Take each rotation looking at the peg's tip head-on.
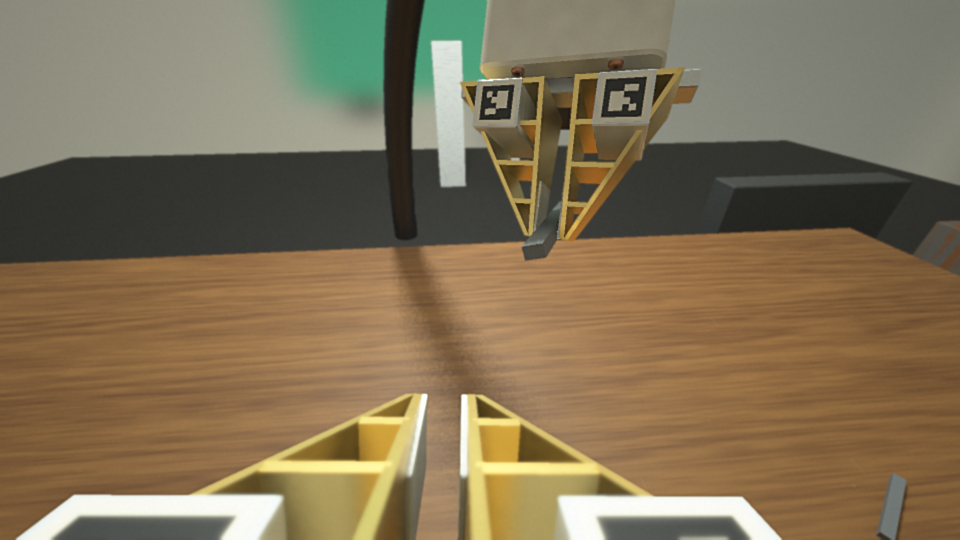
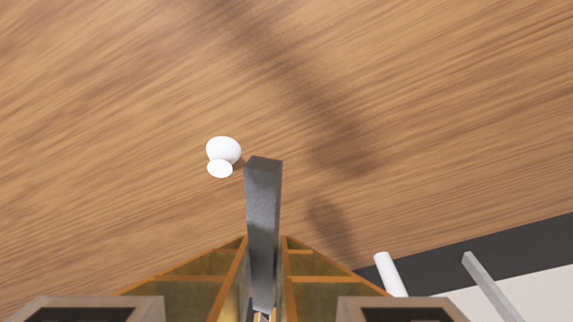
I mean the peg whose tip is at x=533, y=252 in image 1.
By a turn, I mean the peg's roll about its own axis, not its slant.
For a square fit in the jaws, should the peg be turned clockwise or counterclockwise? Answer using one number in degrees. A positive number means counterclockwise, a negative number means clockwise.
-16
